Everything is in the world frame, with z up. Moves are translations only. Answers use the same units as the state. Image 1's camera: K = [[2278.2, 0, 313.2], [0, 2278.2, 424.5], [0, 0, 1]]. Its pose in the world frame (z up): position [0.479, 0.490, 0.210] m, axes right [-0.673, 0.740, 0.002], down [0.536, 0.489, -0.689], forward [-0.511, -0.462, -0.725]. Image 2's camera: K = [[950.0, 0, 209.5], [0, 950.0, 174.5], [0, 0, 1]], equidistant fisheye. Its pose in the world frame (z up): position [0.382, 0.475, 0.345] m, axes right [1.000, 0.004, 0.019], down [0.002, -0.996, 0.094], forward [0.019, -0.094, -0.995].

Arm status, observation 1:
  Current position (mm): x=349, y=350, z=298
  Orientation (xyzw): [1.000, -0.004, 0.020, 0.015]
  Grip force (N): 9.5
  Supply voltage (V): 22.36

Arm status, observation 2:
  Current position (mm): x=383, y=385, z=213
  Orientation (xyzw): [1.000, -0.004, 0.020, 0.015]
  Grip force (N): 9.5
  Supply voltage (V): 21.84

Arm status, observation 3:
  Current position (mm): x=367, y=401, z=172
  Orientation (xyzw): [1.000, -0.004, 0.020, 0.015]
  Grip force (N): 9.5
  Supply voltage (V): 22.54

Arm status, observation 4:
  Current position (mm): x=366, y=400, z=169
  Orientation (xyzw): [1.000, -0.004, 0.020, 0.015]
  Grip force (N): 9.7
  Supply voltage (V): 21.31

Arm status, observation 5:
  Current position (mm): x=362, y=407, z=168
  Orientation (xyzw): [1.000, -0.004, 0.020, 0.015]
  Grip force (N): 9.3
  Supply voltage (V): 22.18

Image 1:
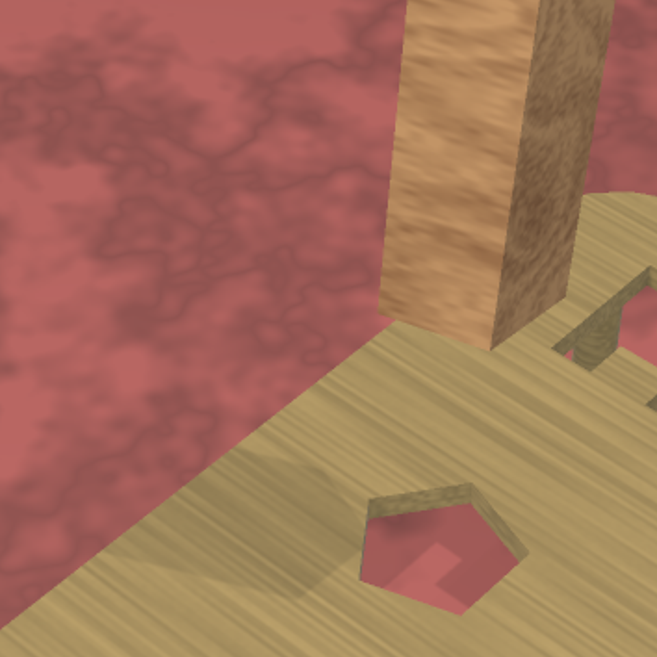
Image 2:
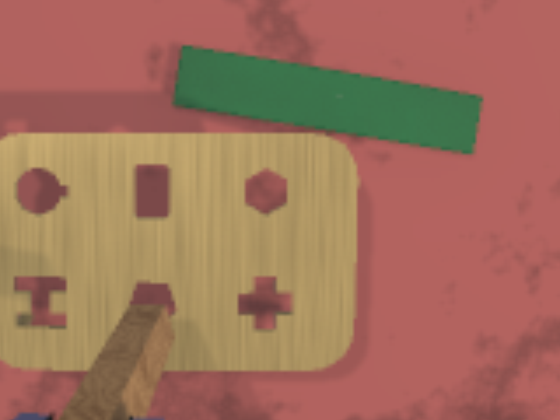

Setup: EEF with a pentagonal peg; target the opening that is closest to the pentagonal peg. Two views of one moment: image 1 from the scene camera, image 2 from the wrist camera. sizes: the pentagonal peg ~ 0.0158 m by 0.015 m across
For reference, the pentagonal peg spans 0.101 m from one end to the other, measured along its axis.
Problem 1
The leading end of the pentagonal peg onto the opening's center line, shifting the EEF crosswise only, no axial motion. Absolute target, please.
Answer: x=362, y=406, z=168
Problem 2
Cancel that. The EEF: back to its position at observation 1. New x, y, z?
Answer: x=349, y=350, z=298
